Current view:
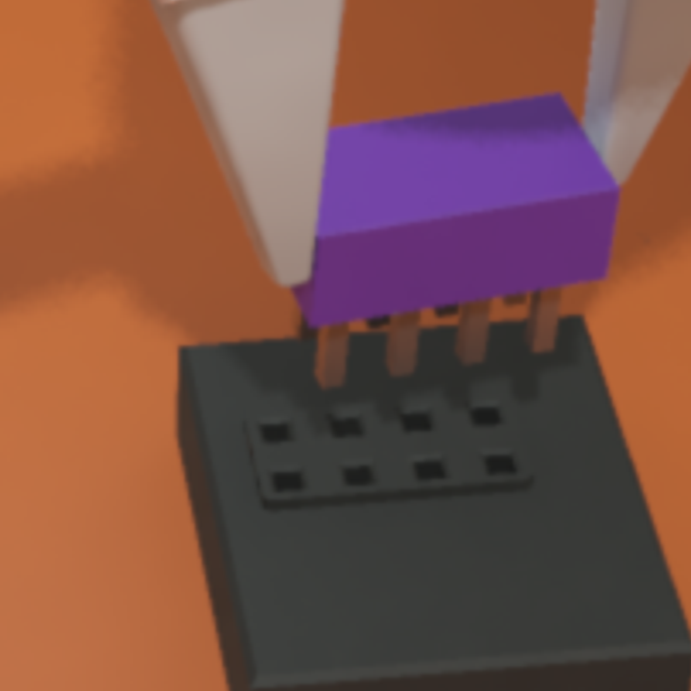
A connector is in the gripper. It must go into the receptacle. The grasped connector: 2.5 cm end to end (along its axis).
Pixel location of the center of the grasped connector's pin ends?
(422, 338)

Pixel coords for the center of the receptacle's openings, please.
(387, 445)

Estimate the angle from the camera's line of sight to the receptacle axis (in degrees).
47

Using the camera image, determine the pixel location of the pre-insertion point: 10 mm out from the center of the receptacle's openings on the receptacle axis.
(392, 379)

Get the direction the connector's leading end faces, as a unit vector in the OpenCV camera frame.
[0.01, 0.76, 0.65]

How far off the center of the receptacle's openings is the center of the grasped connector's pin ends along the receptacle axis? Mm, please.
17.5 mm

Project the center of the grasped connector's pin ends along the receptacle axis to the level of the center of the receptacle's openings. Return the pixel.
(412, 455)

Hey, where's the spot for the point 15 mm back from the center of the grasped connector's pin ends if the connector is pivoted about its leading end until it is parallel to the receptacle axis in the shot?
(430, 233)

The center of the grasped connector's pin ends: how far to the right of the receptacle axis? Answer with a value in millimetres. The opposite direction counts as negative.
2.8

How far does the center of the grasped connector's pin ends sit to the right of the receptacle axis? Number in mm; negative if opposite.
2.8

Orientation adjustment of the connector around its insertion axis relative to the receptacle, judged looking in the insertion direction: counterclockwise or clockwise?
clockwise

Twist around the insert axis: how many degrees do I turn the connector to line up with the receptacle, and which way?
9°, clockwise

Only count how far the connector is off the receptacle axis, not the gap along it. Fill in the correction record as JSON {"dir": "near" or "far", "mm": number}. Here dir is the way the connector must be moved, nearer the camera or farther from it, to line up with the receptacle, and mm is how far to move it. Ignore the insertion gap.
{"dir": "far", "mm": 1.2}

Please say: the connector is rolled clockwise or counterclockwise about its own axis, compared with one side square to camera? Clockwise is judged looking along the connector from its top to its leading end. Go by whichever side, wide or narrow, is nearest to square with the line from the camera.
Counterclockwise

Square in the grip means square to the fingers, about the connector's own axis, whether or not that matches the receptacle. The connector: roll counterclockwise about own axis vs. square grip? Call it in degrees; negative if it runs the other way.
-10
